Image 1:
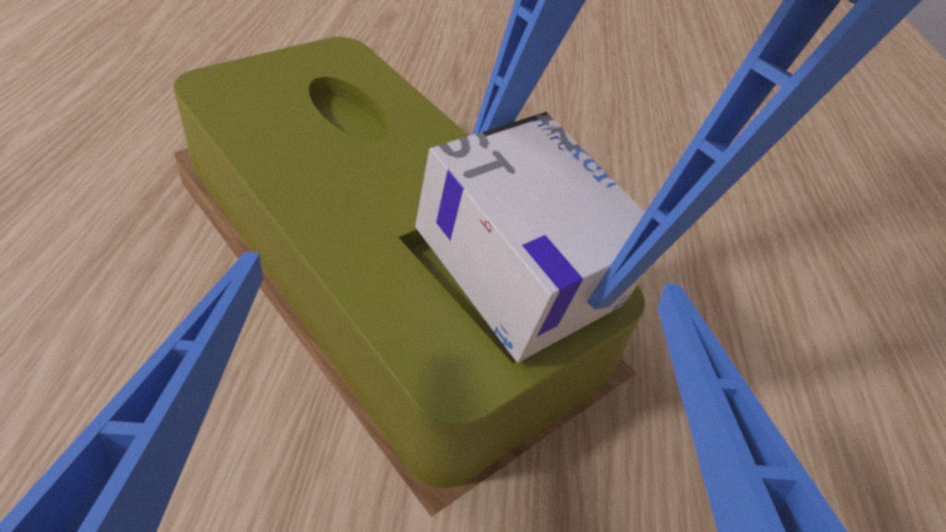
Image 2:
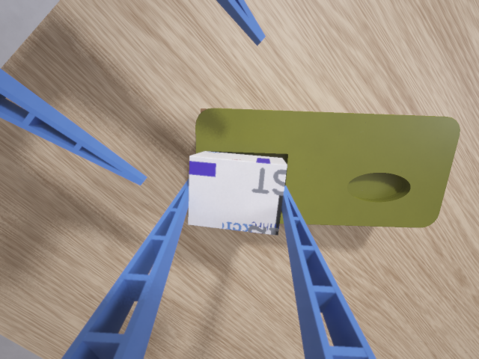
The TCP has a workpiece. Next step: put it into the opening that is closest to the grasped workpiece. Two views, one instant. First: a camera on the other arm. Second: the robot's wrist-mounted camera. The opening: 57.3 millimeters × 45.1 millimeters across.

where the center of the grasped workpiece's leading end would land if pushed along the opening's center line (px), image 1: [515, 277]
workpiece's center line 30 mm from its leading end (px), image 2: [235, 195]
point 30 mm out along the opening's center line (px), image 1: [526, 194]
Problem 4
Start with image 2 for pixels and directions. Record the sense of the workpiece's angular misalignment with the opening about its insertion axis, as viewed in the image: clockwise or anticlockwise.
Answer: clockwise
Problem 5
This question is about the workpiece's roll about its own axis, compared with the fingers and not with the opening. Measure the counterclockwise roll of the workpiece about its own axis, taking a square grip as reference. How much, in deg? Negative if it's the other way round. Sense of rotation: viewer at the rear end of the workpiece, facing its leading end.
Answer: 0
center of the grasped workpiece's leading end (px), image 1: [518, 265]
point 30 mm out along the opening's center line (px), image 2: [248, 195]
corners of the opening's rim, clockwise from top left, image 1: [398, 237], [505, 191], [623, 297], [513, 364]
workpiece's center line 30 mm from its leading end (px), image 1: [545, 198]
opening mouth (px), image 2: [246, 183]
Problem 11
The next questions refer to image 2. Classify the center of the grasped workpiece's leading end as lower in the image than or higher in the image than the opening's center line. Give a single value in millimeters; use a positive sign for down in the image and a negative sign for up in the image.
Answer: -1
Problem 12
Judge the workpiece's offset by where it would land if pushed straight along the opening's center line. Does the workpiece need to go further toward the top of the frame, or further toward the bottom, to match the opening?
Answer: Further toward the bottom
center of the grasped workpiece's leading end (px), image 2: [240, 183]
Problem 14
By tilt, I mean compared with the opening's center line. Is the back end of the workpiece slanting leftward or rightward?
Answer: It slants leftward.
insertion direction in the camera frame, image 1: [-0.12, 0.68, 0.73]
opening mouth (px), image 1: [508, 266]
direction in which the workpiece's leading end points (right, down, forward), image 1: [-0.19, 0.60, 0.78]
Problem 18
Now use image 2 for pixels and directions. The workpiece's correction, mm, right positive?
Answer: 4 mm
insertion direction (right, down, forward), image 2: [0.00, -0.23, 0.97]
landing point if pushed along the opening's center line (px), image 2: [240, 181]
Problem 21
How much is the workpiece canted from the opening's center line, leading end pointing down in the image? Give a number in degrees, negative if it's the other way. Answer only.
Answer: 0
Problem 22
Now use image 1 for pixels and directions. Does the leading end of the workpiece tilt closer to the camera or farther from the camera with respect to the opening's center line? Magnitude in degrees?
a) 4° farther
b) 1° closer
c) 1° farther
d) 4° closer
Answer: a
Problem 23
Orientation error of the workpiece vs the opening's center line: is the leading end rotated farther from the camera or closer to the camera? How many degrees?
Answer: farther, 4°
